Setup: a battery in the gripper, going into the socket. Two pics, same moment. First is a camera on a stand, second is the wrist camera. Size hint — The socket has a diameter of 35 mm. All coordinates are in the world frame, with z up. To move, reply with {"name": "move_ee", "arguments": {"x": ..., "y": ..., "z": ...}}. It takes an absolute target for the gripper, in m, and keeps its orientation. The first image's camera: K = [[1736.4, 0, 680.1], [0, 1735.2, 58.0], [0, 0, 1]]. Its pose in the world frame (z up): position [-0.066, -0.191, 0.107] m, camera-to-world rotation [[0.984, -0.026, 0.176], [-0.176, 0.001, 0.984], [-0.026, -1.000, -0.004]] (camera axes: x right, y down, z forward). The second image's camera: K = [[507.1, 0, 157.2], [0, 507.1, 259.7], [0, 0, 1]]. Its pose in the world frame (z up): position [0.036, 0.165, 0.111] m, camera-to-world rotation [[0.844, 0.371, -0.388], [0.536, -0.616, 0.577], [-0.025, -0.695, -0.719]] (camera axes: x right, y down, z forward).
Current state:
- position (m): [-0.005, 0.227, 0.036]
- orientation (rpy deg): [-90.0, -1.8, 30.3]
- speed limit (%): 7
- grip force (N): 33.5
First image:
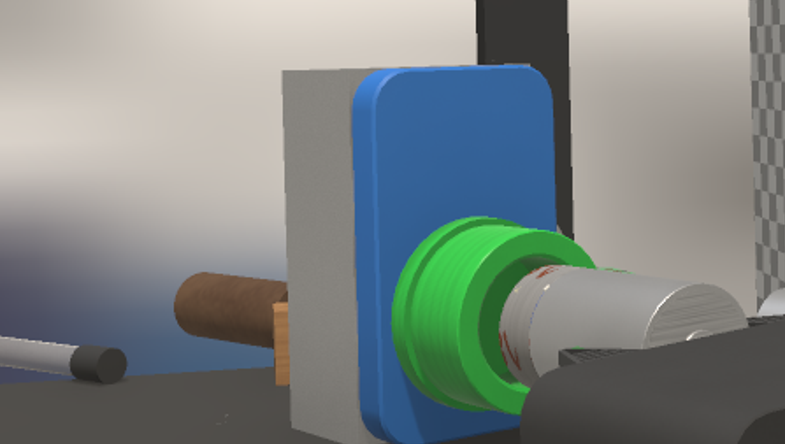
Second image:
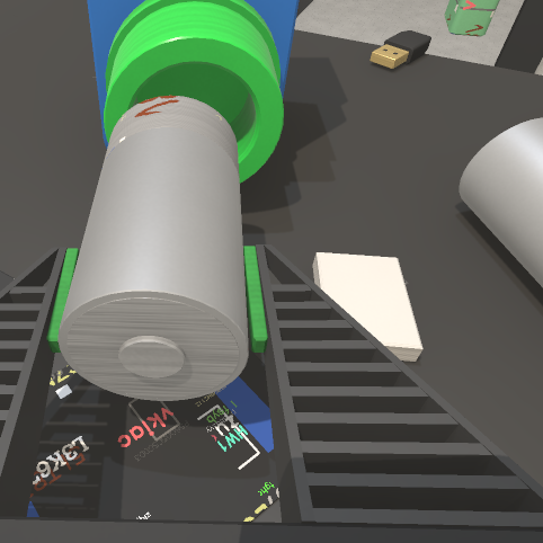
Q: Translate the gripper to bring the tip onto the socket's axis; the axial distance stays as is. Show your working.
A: Now at [-0.005, 0.227, 0.036]
Move by [0.005, 0.003, -0.001]
x: -0.005 + 0.005 = 0.000
y: 0.227 + 0.003 = 0.230
z: 0.036 - 0.001 = 0.035
Final answer: {"name": "move_ee", "arguments": {"x": 0.000, "y": 0.230, "z": 0.035}}
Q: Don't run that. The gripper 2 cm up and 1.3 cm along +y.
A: {"name": "move_ee", "arguments": {"x": -0.005, "y": 0.240, "z": 0.056}}
